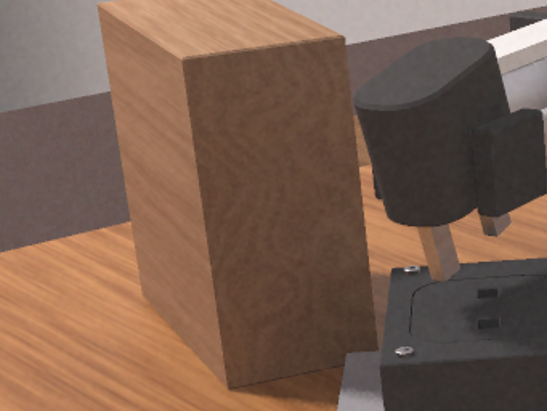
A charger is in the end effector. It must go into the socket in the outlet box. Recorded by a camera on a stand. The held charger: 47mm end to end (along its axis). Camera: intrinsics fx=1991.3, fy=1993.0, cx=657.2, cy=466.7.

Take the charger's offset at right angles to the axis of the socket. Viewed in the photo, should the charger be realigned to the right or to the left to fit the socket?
Right
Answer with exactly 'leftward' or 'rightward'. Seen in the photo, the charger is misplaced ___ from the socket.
leftward
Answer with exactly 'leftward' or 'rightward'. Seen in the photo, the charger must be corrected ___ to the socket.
rightward
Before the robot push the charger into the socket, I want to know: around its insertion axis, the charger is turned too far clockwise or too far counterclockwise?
Too far clockwise
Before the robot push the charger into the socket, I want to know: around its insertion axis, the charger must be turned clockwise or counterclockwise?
Counterclockwise
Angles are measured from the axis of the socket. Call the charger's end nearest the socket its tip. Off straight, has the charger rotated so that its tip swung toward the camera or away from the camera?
Away from the camera
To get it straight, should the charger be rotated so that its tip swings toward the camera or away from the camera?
Toward the camera
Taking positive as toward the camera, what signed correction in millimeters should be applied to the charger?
+6.9 mm
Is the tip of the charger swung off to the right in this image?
Yes.
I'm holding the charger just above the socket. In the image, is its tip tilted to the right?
Yes
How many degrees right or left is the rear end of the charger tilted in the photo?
9.3° left.
